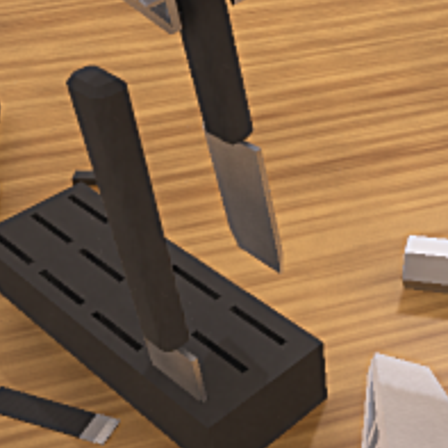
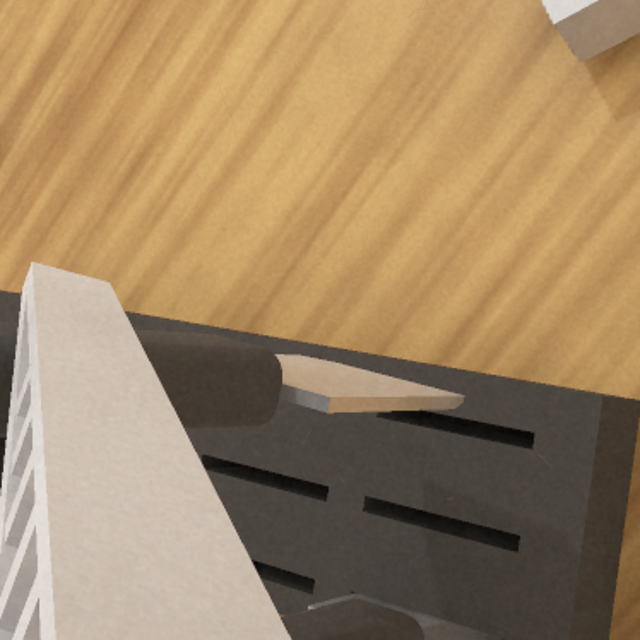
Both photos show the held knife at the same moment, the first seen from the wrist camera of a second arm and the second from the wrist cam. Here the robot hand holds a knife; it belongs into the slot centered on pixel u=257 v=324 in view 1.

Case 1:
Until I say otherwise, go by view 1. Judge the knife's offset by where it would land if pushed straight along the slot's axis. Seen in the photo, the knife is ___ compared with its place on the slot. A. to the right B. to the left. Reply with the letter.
A
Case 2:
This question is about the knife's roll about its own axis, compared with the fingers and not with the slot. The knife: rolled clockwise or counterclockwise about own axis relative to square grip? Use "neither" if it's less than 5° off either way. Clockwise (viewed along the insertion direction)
Counterclockwise
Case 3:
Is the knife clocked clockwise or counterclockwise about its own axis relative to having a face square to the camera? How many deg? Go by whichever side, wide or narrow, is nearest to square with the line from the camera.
Counterclockwise, 30.2°
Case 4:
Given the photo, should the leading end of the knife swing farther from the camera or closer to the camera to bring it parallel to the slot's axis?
Farther
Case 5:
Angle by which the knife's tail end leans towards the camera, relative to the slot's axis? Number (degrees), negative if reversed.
-1.6
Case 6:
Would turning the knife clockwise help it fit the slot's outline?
No.
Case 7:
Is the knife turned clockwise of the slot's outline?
Yes.
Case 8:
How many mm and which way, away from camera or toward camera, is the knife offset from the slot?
5.4 mm away from the camera.
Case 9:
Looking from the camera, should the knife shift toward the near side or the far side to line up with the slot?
Near side
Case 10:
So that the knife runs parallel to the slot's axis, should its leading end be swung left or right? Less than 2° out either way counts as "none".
Left
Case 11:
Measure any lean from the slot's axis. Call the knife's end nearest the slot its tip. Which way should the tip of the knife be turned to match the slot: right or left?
Left
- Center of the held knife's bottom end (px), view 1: (260, 259)
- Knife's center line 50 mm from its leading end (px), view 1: (228, 127)
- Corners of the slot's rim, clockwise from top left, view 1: (228, 309), (234, 305), (287, 341), (281, 345)
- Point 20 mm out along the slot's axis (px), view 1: (250, 282)
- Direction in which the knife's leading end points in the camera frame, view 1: [0.09, 0.69, 0.72]
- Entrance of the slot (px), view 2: (452, 424)
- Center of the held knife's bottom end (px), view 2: (395, 381)
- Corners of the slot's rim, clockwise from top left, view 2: (378, 401), (535, 432), (532, 449), (376, 417)
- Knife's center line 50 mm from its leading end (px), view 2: (228, 379)
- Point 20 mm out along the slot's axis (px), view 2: (411, 423)
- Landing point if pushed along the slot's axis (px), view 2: (448, 385)
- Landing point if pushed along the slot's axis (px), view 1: (267, 313)
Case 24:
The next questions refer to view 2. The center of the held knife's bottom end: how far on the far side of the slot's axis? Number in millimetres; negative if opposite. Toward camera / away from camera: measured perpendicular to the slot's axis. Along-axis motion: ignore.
0.8
